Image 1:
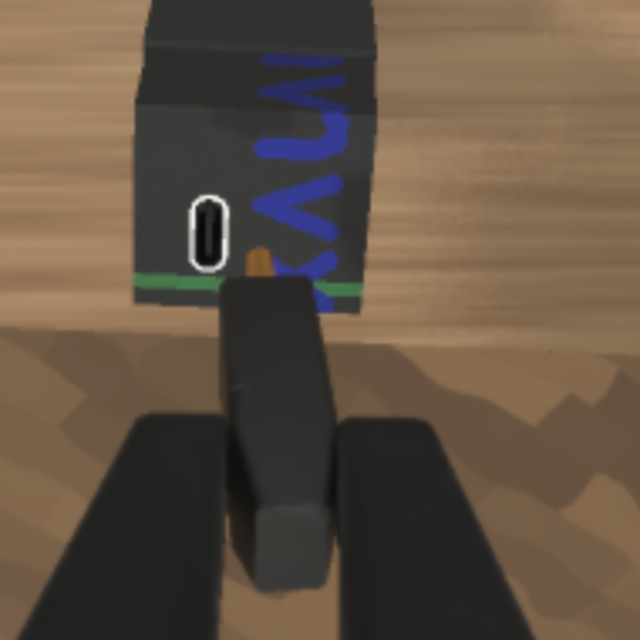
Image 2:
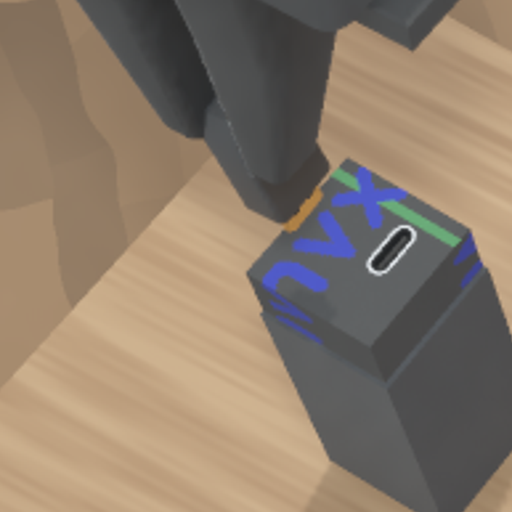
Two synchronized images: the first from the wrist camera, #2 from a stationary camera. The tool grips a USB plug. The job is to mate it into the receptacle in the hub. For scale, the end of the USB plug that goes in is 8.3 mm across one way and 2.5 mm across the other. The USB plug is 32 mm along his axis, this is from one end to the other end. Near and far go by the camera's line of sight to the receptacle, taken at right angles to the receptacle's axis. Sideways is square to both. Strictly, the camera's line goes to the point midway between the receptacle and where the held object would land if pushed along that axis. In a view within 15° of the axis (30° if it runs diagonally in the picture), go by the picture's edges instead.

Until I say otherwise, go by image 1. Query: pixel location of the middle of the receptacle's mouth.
(208, 233)
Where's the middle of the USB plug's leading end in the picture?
(259, 284)
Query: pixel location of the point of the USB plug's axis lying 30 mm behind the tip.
(288, 524)
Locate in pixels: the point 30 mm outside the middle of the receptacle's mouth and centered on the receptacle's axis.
(187, 431)
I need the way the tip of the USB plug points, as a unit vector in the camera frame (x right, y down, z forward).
[-0.11, -0.37, 0.92]
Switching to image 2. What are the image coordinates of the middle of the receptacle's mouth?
(391, 249)
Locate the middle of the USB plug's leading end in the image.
(303, 211)
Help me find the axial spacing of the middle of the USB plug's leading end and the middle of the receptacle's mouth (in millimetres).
20 mm
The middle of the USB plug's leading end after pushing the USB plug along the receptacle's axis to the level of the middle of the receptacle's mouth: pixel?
(330, 273)
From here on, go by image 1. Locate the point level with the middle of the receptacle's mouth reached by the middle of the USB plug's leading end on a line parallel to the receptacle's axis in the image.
(264, 168)
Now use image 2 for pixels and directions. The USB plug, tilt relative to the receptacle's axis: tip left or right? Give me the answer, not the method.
Right
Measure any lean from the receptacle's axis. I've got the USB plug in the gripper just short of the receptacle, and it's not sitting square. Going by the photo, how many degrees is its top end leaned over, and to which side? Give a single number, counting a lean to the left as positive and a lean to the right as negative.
5°
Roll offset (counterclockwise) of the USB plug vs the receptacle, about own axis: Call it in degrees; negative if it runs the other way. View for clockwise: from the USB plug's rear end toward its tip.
2
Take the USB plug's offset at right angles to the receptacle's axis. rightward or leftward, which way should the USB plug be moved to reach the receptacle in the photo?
rightward
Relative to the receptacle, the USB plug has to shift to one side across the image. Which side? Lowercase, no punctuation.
right
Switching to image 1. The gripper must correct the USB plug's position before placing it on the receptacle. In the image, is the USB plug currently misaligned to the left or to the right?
To the right
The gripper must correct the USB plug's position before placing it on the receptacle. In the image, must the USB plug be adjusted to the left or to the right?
To the left
